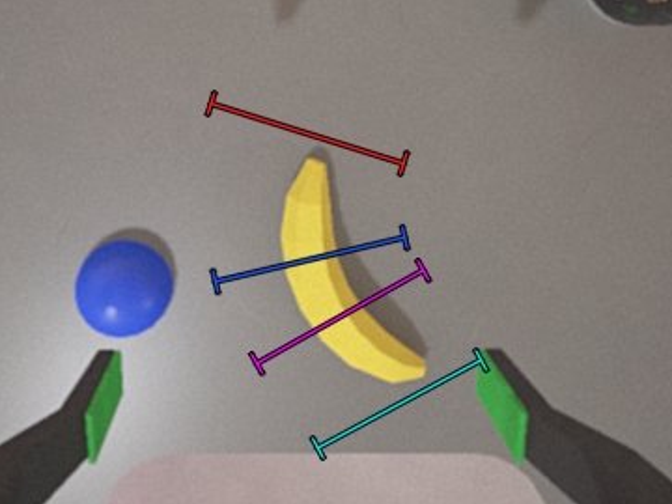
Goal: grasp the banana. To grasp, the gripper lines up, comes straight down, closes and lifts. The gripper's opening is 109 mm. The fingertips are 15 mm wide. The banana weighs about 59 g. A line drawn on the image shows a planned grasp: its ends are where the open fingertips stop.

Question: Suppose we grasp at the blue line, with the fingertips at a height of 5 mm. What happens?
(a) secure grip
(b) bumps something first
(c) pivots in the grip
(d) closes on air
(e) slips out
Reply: a
